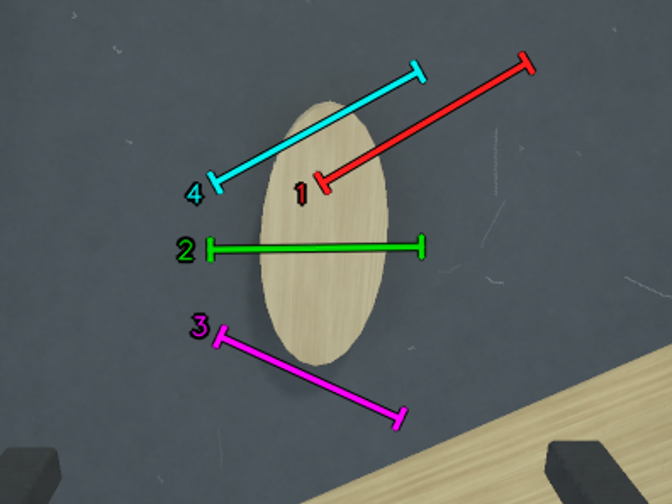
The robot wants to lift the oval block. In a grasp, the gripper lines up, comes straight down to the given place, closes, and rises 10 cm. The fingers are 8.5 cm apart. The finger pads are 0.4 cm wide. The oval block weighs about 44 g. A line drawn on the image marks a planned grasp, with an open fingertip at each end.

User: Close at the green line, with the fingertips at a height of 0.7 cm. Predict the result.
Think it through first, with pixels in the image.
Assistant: Open fingertips: (210, 249) and (421, 246)
Way in: clear.
The fingers overlap it by 1.2 cm from their tips.
Width at the pads: 4.7 cm
Once gripped, the pads press on it head-on.
Weight: about 44 g
Center of mass: (322, 238), 0.4 cm horizontally from the middle of where it's gripped
The pads can hold that.
Answer: It's held firmly, and lifts cleanly.
